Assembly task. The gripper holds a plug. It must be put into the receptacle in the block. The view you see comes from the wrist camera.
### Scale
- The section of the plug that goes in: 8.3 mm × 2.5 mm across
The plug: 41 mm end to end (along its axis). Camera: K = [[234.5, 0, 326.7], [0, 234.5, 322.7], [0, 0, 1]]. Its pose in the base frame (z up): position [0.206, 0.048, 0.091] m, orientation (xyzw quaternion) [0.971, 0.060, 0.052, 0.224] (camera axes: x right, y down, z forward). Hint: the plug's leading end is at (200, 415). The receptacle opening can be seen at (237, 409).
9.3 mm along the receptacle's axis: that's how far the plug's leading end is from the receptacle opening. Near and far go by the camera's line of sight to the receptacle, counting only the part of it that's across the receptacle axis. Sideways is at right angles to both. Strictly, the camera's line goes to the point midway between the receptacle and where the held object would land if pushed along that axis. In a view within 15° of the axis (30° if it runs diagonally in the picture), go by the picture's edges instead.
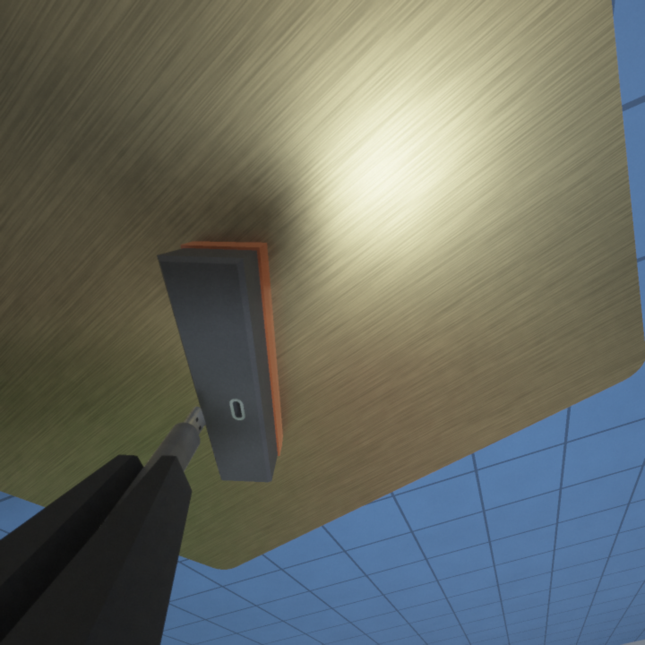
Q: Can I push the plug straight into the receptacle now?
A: Not yet. Roll the plug 2° clockwise, as seen from its tail end. Shift the plug 10.1 mm to the right and 2.1 mm away from the viewer. Then push it straight in.

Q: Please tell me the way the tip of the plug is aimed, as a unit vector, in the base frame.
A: [0.10, 0.01, -0.99]

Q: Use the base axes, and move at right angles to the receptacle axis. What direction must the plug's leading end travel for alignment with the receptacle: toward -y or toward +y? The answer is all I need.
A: -y

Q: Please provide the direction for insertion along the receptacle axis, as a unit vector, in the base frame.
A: [0.10, 0.01, -0.99]

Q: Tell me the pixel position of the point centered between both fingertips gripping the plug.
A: (159, 470)

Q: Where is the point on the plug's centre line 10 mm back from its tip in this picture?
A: (182, 443)

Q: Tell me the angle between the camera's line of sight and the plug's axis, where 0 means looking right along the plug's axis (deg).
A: 54

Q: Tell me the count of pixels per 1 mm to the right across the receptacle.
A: 2.7

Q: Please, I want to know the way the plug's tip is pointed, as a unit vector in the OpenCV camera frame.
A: [0.03, -0.44, 0.90]

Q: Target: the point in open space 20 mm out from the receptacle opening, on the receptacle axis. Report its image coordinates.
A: (212, 462)

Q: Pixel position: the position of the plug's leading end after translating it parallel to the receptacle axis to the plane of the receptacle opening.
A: (213, 394)

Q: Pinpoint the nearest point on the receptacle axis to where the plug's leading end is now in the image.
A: (227, 431)
